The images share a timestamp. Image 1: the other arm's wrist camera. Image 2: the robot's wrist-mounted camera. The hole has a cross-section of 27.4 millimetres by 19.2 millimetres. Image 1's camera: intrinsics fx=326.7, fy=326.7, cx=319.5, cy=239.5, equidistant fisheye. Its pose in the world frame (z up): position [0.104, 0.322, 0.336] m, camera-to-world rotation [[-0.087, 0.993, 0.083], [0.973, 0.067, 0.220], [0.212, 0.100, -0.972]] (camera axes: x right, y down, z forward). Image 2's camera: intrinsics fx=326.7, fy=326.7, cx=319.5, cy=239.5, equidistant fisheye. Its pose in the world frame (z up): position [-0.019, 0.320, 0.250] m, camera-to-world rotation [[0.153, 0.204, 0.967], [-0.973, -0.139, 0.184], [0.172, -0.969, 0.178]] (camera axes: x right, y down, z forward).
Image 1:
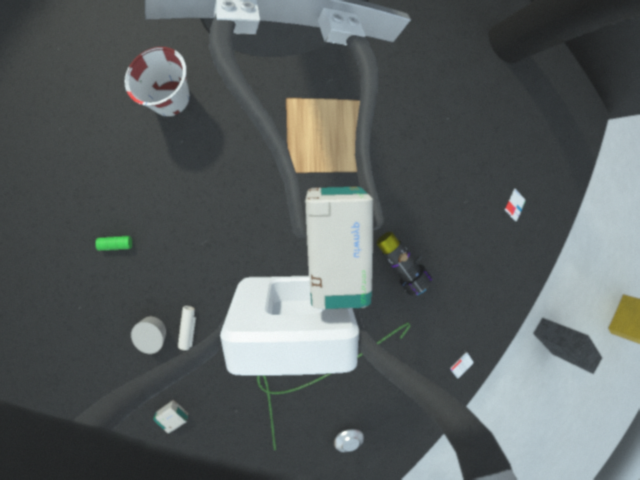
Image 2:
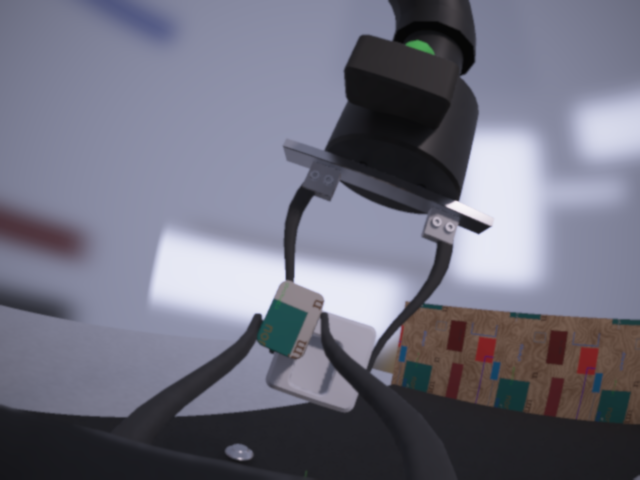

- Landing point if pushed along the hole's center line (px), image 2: [295, 328]
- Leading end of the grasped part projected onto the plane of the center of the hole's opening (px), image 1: [338, 310]
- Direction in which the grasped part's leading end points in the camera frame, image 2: [-0.04, 0.34, 0.94]
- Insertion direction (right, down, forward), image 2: [-0.02, 0.38, 0.92]

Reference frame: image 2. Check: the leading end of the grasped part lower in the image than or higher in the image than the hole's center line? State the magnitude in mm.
Higher, 17.2 mm

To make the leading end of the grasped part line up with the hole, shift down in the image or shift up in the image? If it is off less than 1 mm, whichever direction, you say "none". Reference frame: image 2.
Down
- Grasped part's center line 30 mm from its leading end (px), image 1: [337, 199]
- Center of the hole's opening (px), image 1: [294, 294]
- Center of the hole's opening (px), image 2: [315, 364]
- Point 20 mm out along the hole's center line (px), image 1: [292, 244]

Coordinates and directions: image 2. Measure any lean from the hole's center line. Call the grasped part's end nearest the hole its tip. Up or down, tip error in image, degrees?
Up 2°
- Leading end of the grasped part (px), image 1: [339, 290]
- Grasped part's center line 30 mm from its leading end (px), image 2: [290, 319]
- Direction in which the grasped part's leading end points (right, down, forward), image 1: [0.03, 0.96, 0.28]

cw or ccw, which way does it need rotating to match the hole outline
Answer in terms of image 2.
ccw
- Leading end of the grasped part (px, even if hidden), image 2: [294, 326]
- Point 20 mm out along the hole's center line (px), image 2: [316, 363]

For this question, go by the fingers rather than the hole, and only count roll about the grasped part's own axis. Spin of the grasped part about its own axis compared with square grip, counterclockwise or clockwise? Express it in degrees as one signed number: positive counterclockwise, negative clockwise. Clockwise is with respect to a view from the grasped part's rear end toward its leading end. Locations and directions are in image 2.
-24
